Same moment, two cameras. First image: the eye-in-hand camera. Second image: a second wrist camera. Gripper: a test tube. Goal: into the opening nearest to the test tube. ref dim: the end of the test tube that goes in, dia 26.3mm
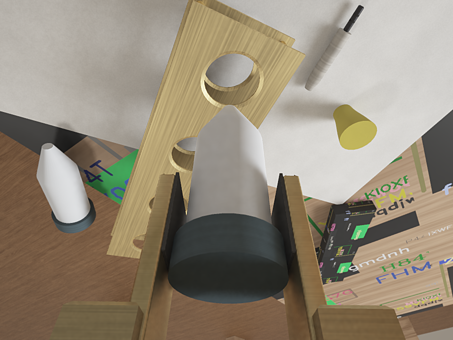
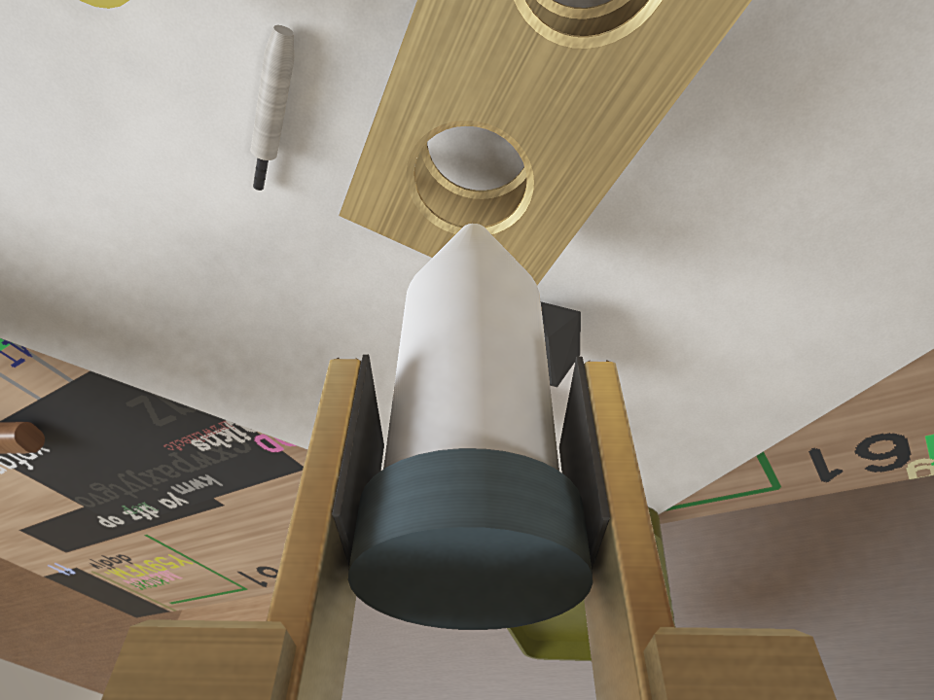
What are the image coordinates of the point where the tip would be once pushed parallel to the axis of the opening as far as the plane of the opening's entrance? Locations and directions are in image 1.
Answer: (225, 84)

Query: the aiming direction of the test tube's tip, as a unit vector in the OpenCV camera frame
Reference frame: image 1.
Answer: [0.01, -0.71, 0.70]

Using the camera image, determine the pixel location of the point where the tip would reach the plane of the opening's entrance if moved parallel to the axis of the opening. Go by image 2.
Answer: (484, 180)

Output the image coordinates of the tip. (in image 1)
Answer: (229, 110)

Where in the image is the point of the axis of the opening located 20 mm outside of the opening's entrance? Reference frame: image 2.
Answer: (459, 227)

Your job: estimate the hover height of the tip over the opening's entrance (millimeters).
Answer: 24.3 mm

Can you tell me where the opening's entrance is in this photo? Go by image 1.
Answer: (232, 82)

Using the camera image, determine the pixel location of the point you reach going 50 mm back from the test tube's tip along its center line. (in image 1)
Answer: (228, 196)

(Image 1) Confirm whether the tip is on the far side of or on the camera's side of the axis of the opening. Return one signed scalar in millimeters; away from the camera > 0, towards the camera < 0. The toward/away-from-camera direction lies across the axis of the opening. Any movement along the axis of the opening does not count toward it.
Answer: 0.3

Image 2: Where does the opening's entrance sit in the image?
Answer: (469, 183)

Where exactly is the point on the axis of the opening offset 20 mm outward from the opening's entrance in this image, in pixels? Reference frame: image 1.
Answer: (237, 103)

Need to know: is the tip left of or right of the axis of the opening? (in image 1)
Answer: Left

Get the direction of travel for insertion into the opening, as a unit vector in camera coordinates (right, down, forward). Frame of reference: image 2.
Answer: [0.12, -0.71, 0.69]

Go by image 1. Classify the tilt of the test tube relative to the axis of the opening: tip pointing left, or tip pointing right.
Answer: Right

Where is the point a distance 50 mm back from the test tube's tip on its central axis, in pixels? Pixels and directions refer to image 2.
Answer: (471, 411)

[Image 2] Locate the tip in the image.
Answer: (473, 235)

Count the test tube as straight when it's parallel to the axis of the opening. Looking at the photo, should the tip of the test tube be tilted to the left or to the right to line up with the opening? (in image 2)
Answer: To the right.

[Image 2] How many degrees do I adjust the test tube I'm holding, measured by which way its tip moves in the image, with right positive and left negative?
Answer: 6°

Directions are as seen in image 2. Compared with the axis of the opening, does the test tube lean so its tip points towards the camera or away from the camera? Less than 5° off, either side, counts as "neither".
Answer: neither
